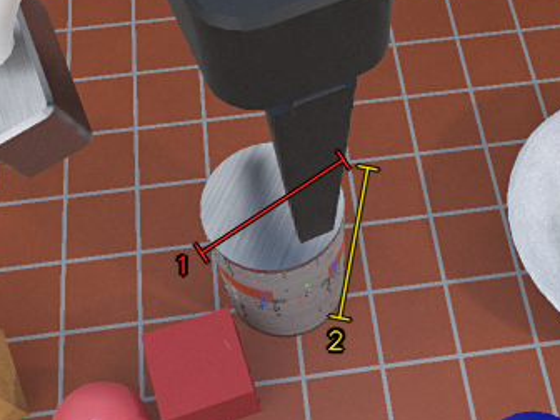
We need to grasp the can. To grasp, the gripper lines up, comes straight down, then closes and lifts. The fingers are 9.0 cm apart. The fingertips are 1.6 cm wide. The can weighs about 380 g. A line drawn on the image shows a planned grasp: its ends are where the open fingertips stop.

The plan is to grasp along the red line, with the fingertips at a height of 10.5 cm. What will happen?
It's held firmly, and lifts cleanly.
